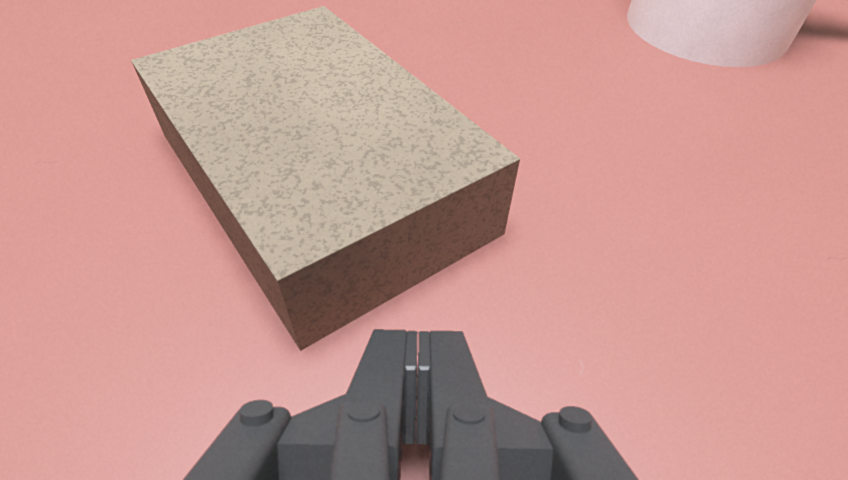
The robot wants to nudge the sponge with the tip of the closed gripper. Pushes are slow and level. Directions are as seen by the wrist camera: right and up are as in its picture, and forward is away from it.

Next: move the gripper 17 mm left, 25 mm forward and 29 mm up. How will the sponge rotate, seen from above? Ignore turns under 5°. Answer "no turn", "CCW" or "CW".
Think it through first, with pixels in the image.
The push goes from [417, 364] to [354, 234].
In the image, it goes mostly up.
The center of mass is at [314, 145]. Projected to the push's height, it's at [316, 156].
The push's line passes through the center of mass.
Pushing up, through the center of mass, slides it with almost no turn.
Answer: no turn

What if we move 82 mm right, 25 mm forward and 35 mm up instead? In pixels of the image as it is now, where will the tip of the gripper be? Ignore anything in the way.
[726, 209]

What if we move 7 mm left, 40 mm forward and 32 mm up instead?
[396, 221]
